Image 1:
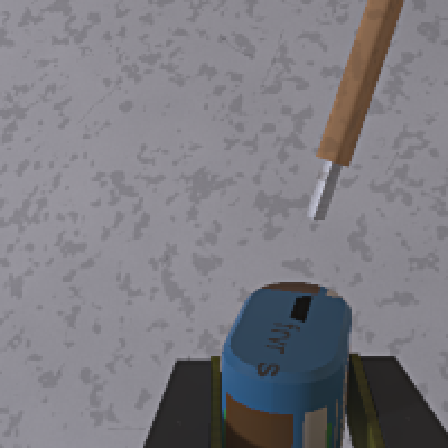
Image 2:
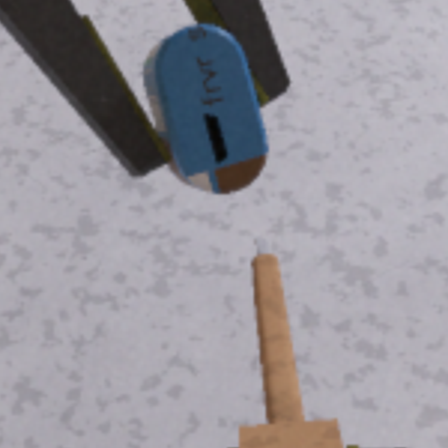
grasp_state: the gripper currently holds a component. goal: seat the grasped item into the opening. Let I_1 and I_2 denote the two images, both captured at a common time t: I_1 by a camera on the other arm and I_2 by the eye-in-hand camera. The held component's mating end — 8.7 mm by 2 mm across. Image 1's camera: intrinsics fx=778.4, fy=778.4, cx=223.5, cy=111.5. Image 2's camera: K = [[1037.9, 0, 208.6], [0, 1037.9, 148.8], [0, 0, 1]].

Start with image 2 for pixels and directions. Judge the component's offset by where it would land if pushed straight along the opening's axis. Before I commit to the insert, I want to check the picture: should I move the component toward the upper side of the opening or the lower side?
Move it toward the upper side in the picture.
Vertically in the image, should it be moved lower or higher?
Higher
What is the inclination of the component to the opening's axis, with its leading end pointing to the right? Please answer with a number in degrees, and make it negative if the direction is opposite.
10
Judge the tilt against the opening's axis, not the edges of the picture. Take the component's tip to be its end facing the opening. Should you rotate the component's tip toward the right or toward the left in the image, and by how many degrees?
Toward the left, 10°
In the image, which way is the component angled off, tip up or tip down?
Tip up
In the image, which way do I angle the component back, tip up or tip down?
Tip down
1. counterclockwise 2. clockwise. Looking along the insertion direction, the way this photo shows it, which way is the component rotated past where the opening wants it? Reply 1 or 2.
2
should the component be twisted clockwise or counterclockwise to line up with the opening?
counterclockwise
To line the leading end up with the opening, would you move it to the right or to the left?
left
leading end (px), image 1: (314, 218)
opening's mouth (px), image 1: (301, 307)
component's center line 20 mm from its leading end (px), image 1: (350, 109)
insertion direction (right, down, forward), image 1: [-0.01, 0.98, 0.20]
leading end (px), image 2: (262, 258)
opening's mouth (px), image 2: (216, 137)
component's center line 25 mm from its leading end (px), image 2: (272, 332)
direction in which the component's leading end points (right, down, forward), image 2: [-0.01, -0.34, 0.94]
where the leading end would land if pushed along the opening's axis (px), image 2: (253, 253)
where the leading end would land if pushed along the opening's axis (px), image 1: (312, 254)
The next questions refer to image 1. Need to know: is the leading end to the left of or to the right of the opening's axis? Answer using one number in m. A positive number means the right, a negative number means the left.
0.002
